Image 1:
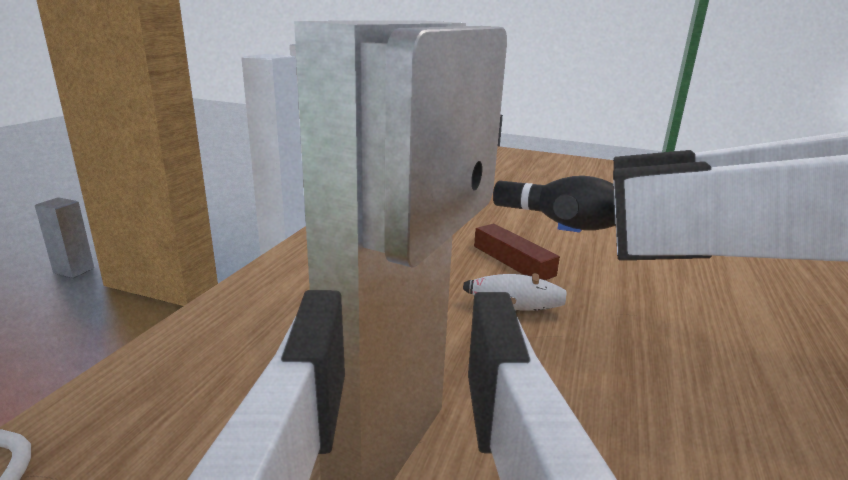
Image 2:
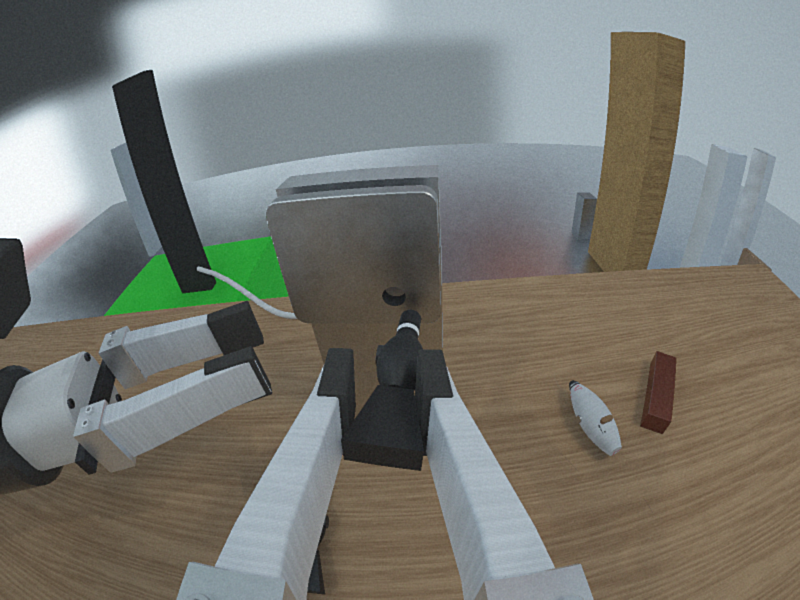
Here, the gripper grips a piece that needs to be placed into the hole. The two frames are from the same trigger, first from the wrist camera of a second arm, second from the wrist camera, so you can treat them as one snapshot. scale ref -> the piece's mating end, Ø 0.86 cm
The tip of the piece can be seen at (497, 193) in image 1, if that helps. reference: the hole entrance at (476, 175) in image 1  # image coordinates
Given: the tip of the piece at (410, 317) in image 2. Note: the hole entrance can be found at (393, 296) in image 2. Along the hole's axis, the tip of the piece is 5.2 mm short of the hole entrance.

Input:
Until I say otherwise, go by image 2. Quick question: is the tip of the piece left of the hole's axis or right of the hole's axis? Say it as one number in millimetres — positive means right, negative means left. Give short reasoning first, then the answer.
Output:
Tip at (410, 317), hole at (393, 296)
Gap along the axis ≈ 5.2 mm
Pushed straight in, it lands at (411, 309)
Its miss has a component of 19.6 px right
Scale that way ≈ 2.42 px/mm
Offset = 19.6 / 2.42 = 8.1 mm
Answer: 8.1
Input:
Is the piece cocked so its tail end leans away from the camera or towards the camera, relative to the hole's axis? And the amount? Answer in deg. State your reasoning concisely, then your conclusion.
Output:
If it were straight, the piece would be seen about 40° from end-on
It's seen about 35° from end-on
Its tail end leans 40 - 35 = 5° towards the camera, so its tip points away from the camera
Answer: towards, 5°
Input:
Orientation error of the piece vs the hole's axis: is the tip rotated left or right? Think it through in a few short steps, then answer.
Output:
Tip at (410, 317)
50 mm back along its center line: (391, 410)
If it were straight, that would be at (399, 419)
The difference has a component of 9.2 px left
At about 3.25 px/mm, that's 9.2 / 3.25 = 2.8 mm
Its tail end leans asin(2.8 / 50) = 3° that way, so its tip points right
Answer: right
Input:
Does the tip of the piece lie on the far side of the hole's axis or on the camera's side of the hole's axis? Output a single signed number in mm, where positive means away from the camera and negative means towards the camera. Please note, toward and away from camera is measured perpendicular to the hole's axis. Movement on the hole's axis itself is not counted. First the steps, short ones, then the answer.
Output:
Image 2: tip at (410, 317), hole at (393, 296)
Image 1: tip at (497, 193), hole at (476, 175)
Let g be the gap along the axis, d the offset away from image 2's camera, and s the offset to the right in image 2
s ≈ 8.1 mm
In image 2 it looks 7.2 mm out along the axis: 0.6 g + 0.8 d - 0.04 s = 7.2
In image 1 it looks 7.8 mm out along the axis: 0.95 g + 0.04 d + 0.32 s = 7.8
Solving: g = 5.3 mm, d = 5.5 mm
Answer: 5.5
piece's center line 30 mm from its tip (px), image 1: (588, 203)
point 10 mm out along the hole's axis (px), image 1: (506, 181)
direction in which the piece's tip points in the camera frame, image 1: [-0.88, -0.14, 0.45]
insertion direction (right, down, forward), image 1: [-0.90, -0.21, 0.38]
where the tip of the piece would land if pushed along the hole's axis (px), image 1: (482, 190)
